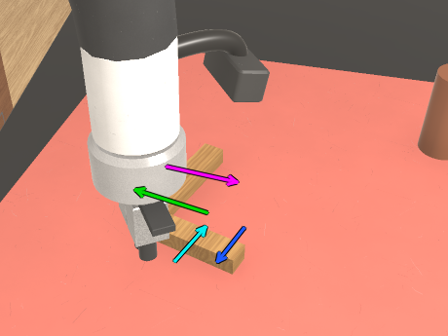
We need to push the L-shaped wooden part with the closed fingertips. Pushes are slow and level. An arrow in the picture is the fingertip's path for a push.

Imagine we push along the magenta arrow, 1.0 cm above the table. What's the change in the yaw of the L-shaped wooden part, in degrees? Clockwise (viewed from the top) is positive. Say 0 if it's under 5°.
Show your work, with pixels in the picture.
The push goes from (167, 166) to (236, 182).
In the picture, it goes mostly right.
The center of mass is at (186, 207).
The push's line passes above the center of mass.
Pushing right, above the center of mass, turns it clockwise.
Answer: 40
